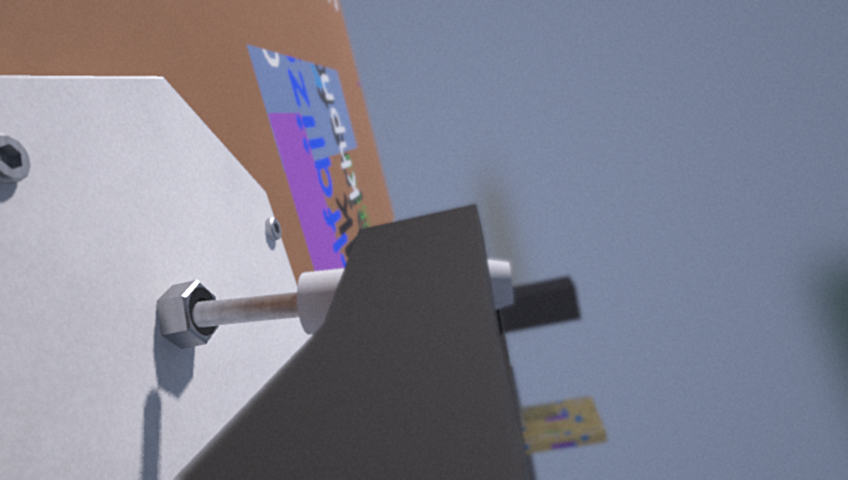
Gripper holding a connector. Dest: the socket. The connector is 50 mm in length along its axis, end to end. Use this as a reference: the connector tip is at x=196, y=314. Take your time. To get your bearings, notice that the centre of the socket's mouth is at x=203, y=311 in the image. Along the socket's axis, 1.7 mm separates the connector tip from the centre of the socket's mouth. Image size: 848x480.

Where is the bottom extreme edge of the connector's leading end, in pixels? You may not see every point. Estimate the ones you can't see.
x=197, y=323

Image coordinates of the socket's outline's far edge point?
x=211, y=309

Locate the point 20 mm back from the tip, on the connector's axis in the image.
x=319, y=302

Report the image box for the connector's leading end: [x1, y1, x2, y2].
[192, 306, 201, 323]

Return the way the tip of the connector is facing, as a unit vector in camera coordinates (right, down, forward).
[-0.99, 0.11, 0.08]

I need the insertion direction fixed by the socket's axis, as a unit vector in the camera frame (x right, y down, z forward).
[-0.97, 0.20, 0.14]

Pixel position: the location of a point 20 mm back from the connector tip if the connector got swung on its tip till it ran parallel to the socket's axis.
x=315, y=290

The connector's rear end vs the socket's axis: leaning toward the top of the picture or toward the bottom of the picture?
down

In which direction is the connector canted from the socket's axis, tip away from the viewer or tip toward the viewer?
toward

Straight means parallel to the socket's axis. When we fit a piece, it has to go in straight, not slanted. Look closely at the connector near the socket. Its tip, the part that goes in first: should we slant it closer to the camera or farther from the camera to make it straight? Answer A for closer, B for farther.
B

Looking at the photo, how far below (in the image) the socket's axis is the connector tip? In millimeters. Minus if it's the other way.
0.3

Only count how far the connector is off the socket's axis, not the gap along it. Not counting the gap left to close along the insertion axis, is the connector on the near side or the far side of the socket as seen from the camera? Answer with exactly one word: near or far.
near

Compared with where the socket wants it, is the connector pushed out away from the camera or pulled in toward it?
Pulled in

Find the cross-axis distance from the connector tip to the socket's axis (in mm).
4.9
